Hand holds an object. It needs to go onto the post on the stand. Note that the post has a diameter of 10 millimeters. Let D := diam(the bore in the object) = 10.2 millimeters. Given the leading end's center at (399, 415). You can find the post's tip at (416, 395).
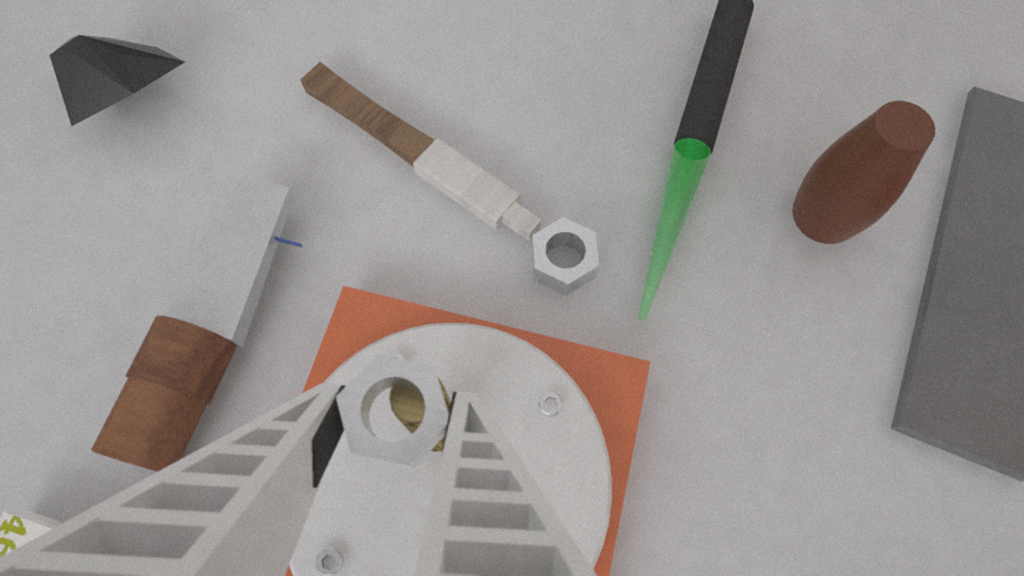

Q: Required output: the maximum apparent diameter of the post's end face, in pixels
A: 56 px

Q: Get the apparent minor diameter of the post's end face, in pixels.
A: 53 px

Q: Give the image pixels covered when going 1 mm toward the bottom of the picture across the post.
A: 5.7

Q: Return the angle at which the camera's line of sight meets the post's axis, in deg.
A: 15°

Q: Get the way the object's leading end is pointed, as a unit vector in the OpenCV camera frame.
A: [-0.04, 0.31, 0.95]

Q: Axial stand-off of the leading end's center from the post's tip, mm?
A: 0.8 mm

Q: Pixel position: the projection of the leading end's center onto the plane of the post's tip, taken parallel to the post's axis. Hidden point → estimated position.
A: (400, 416)

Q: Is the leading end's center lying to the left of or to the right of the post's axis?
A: left

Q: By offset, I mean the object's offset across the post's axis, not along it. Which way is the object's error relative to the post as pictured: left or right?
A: Left

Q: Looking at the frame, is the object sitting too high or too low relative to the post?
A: Too low

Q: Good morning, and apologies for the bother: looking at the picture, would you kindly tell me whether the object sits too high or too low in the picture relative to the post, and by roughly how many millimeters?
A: Too low, by 3.6 mm

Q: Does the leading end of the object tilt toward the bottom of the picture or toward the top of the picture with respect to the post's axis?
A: up

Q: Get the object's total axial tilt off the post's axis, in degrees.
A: 5°
